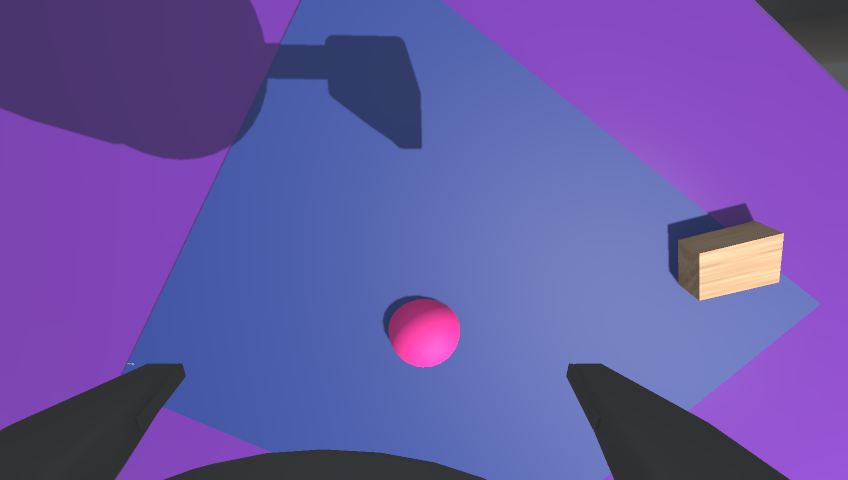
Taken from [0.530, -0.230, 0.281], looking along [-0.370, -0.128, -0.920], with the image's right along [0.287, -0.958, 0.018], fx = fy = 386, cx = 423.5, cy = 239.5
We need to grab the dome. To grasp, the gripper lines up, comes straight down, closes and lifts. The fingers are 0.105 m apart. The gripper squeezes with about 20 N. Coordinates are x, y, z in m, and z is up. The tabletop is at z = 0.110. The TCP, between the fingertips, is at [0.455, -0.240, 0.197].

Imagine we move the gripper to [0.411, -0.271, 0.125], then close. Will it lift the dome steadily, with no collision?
No

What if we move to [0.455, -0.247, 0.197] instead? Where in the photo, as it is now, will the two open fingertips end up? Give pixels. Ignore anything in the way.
[210, 374] and [588, 374]
